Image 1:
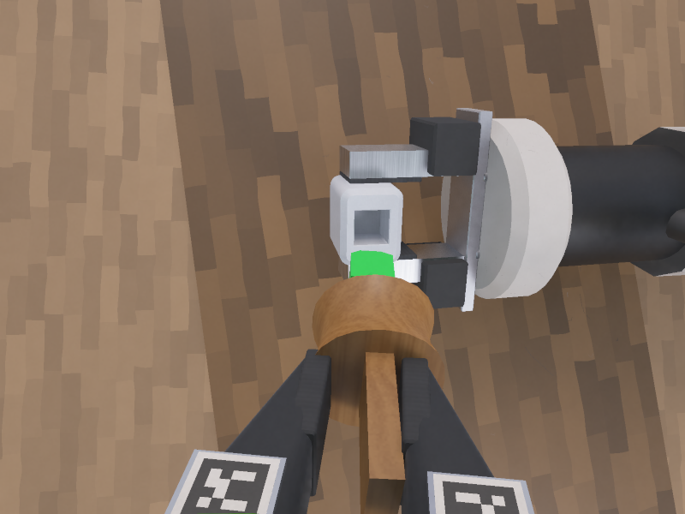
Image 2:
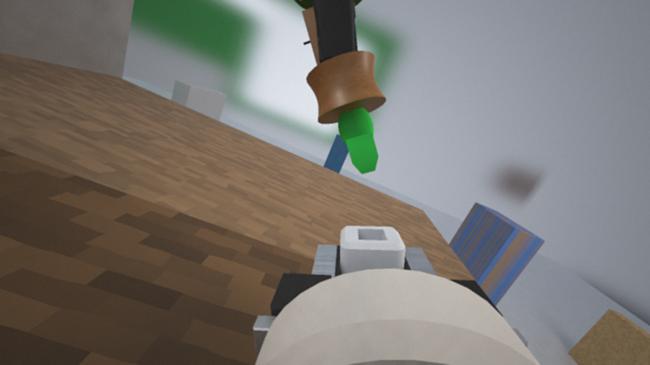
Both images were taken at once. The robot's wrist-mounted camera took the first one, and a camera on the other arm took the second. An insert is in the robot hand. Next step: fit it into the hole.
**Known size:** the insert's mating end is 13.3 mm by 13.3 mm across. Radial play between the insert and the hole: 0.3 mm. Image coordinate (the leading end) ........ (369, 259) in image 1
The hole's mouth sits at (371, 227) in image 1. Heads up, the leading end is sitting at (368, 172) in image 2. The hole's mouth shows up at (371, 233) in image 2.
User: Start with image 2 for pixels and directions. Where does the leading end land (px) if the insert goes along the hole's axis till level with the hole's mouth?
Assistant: (366, 228)
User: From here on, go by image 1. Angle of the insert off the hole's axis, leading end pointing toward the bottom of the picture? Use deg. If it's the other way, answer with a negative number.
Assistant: -16.1
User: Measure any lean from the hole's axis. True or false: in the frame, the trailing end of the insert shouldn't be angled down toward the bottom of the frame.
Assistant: True
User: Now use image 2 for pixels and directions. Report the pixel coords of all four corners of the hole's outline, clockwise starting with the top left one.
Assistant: (357, 228), (383, 228), (387, 240), (358, 239)
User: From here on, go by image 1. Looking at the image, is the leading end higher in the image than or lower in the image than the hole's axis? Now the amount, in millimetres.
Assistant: Lower, 1.9 mm
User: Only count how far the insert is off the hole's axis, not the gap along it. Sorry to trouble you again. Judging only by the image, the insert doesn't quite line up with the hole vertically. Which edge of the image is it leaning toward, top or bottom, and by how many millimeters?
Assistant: Bottom, 1.9 mm
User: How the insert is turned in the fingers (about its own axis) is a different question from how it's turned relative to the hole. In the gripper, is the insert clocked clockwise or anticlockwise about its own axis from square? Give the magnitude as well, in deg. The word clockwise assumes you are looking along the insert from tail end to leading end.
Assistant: Clockwise, 2.8°
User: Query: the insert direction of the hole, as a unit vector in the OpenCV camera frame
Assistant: [-0.16, -0.32, 0.93]
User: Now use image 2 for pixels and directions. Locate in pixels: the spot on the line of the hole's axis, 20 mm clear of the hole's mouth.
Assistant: (372, 196)
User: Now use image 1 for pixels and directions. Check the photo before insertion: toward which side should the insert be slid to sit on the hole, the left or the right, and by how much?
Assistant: The right, 7.4 mm
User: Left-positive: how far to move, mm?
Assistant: -7.4 mm
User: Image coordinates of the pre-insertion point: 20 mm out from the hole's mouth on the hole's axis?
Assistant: (383, 243)
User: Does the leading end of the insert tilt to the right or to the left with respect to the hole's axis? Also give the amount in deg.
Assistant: Right, 9.5°
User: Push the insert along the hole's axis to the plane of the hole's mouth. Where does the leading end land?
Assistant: (353, 233)
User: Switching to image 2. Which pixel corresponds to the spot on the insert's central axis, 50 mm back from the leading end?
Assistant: (342, 78)
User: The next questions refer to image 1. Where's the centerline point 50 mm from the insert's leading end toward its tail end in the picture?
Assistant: (375, 371)
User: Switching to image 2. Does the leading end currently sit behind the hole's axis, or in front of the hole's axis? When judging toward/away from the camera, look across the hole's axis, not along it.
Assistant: Behind
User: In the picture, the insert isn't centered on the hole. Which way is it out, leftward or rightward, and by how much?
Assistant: Leftward, 2.7 mm
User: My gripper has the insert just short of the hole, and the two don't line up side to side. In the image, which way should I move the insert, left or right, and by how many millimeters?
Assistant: Right, 2.7 mm
